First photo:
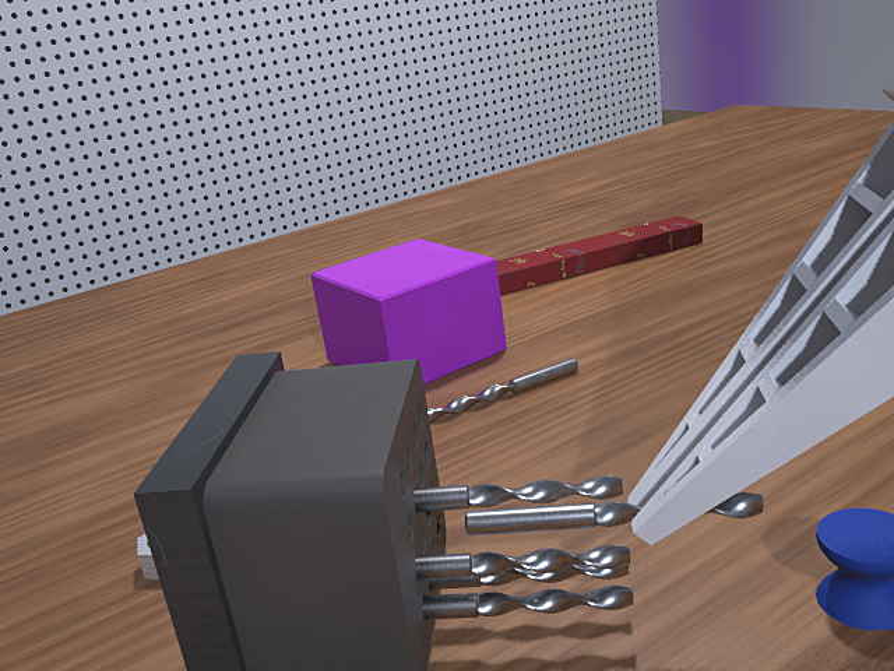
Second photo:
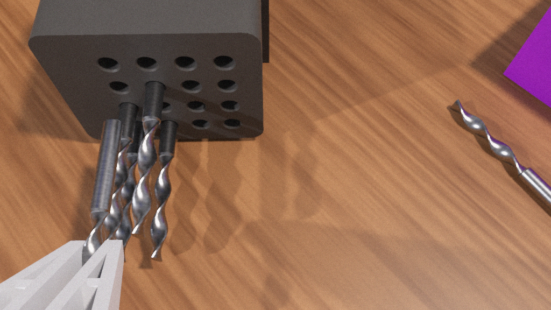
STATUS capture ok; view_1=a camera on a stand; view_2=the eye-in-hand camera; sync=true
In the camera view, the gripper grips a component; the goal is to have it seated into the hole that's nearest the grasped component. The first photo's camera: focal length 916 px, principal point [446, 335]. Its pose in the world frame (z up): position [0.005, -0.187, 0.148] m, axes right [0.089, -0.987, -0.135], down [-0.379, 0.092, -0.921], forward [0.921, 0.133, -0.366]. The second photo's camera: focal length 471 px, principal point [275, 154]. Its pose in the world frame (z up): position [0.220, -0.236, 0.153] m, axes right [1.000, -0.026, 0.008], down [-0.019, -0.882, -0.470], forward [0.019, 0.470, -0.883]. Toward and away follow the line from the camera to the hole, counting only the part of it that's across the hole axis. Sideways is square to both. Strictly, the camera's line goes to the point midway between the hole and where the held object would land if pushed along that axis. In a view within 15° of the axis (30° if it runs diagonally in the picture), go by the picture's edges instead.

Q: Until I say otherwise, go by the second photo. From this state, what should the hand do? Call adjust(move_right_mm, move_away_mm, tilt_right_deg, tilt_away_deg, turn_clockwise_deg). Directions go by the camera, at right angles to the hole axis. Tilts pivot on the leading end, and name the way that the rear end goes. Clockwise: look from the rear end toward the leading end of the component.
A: adjust(0.0, 0.0, 0, 0, 0)
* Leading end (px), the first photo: [466, 523]
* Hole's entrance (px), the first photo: [410, 527]
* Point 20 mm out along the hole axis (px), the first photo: [500, 521]
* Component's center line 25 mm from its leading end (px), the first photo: [580, 516]
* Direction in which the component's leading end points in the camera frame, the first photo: [-0.99, 0.09, 0.13]
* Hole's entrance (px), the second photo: [119, 87]
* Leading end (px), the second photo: [113, 122]
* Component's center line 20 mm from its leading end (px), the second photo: [104, 184]
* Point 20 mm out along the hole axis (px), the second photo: [110, 144]
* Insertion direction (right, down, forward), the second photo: [-0.03, -0.88, 0.47]
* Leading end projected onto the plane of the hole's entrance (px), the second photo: [119, 87]
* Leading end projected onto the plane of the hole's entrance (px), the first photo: [410, 527]
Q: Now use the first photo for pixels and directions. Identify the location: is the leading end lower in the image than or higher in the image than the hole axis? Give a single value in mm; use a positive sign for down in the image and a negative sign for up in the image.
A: 0.0
